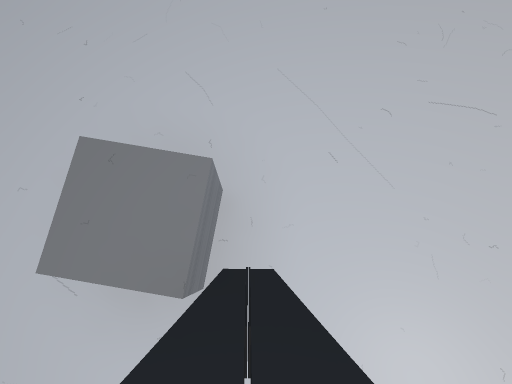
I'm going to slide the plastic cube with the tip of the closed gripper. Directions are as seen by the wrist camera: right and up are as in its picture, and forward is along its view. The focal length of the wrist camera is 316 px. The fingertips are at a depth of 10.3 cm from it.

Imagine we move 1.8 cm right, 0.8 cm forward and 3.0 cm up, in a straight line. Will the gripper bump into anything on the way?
No.
